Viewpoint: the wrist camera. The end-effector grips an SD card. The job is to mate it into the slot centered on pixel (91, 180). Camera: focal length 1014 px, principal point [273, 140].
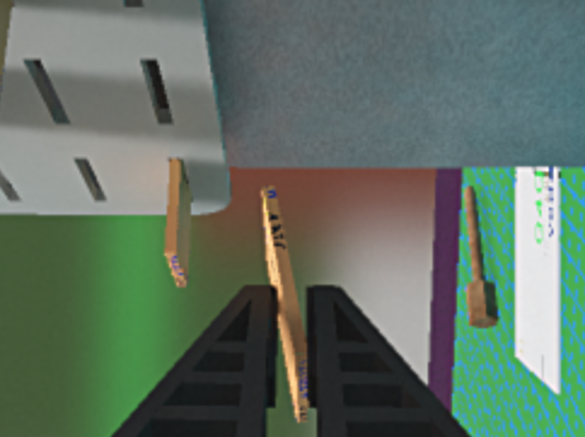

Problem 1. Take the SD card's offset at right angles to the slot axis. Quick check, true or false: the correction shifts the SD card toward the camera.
False
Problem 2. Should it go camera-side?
No.
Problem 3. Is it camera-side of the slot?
Yes.
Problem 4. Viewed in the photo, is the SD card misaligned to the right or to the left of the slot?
Right
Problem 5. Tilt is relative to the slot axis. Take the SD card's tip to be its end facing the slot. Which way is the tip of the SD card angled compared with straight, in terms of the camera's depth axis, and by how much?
Away from the camera, 17°
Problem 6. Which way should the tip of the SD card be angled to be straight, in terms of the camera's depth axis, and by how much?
Toward the camera, 17°
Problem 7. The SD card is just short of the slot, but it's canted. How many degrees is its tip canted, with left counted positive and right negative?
+8°
